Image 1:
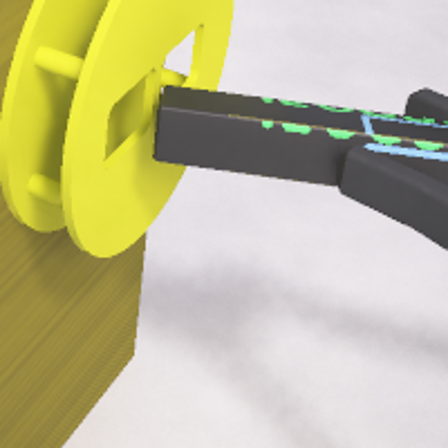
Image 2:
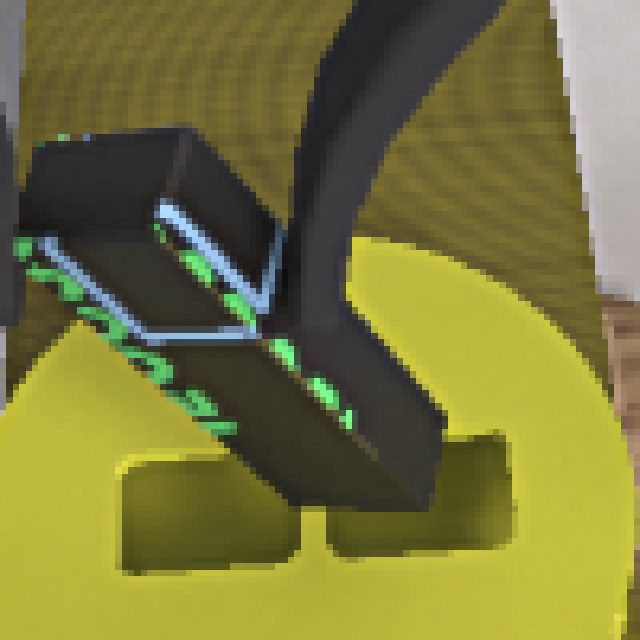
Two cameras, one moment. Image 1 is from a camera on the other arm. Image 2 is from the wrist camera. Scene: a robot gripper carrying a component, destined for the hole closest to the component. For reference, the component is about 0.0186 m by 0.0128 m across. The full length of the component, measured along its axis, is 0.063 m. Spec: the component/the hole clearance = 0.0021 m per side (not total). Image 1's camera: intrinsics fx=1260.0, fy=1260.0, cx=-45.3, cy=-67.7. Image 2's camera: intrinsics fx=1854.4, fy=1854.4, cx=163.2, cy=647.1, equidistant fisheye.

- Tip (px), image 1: [158, 121]
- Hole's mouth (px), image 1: [130, 118]
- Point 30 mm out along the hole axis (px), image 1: [258, 165]
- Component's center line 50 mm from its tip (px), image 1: [391, 153]
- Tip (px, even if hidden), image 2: [371, 463]
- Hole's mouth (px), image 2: [418, 491]
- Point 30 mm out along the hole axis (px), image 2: [405, 356]
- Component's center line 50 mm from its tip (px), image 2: [160, 251]
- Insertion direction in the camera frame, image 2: [0.16, 0.41, 0.90]
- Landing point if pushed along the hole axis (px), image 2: [374, 481]
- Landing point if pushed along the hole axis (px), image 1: [140, 115]
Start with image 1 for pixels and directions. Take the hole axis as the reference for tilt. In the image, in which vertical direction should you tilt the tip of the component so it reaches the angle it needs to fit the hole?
Up
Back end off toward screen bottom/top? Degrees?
Toward screen top, 12.5°
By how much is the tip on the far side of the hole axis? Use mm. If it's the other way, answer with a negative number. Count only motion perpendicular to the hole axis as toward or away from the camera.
+5.4
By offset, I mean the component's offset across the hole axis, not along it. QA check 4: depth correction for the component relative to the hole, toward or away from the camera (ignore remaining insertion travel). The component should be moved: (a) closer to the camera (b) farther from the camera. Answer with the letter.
a
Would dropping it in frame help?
Yes
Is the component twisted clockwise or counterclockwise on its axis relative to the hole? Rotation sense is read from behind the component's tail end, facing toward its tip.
Clockwise
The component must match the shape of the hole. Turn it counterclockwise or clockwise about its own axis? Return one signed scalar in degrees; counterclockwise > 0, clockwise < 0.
+16.1
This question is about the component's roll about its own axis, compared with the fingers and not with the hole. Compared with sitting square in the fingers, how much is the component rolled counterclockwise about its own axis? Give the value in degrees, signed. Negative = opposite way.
-15.7
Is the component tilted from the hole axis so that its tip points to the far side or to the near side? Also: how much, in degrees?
Near side, 16.7°
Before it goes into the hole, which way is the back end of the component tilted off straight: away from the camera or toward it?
The back end is tilted 16.7° away from the camera.
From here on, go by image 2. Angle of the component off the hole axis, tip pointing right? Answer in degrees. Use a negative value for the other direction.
+20.8
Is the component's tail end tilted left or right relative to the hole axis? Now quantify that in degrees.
Left, 20.8°
